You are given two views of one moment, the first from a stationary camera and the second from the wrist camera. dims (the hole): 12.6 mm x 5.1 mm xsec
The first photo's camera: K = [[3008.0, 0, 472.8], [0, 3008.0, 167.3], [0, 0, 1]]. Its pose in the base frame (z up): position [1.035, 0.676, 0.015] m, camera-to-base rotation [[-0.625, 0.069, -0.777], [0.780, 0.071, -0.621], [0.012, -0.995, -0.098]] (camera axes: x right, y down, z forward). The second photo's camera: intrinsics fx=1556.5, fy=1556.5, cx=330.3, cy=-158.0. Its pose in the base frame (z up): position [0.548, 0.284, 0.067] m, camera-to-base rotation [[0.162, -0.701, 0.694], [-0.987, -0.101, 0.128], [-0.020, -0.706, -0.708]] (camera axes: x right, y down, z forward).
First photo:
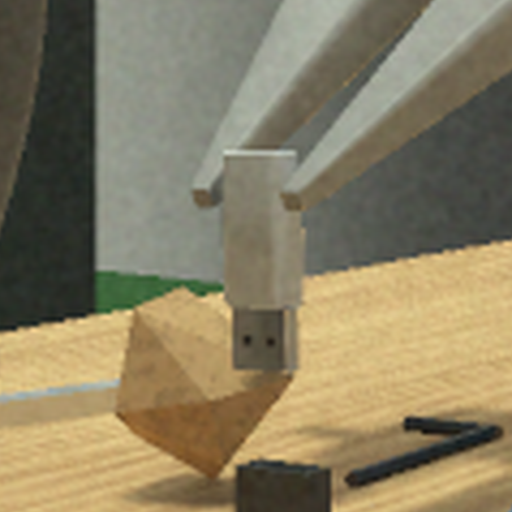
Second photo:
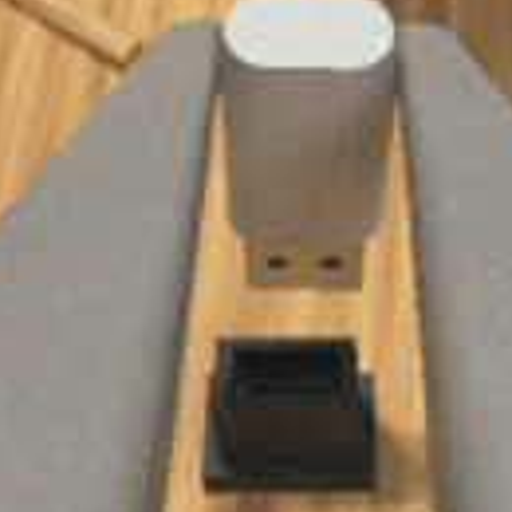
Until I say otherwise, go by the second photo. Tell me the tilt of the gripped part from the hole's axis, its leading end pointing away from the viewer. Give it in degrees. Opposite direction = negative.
0
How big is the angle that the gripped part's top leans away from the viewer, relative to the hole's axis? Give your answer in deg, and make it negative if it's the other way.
0
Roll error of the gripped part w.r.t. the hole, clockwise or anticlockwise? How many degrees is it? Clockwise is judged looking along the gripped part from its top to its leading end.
0 degrees
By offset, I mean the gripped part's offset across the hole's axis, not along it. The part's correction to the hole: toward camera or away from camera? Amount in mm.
Toward camera, 2 mm.
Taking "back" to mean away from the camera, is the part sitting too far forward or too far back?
too far back
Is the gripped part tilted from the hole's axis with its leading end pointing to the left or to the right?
left
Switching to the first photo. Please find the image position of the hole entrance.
(283,466)
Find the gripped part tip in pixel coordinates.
(266,370)
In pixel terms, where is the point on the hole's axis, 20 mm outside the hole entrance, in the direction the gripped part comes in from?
(284,360)
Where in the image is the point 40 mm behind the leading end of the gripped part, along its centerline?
(259,155)
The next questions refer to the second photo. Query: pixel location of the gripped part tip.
(304,271)
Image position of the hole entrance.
(285,371)
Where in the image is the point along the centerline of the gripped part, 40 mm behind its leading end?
(309,31)
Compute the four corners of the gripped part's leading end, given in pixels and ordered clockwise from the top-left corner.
(247,251), (362,253), (363,292), (245,290)
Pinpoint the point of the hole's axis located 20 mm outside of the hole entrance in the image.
(277,280)
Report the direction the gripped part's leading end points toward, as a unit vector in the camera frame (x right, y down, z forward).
[-0.02, 0.71, 0.71]
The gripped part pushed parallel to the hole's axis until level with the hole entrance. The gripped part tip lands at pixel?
(309,354)
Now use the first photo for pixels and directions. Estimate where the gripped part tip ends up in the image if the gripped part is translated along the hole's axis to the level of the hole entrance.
(265,466)
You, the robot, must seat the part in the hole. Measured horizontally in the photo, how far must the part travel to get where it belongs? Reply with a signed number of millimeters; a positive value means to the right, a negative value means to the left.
+3 mm
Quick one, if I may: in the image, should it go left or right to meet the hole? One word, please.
right
